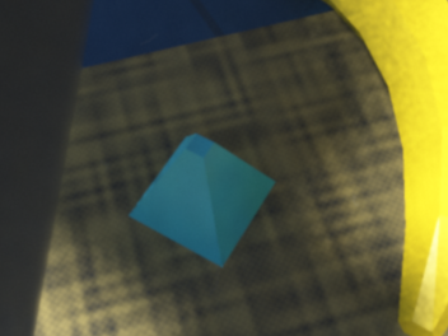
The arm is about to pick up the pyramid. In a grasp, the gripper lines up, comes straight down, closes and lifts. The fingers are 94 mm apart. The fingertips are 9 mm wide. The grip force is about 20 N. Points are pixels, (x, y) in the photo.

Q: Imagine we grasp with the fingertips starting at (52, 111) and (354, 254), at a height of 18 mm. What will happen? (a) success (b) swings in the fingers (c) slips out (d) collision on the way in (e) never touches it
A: a
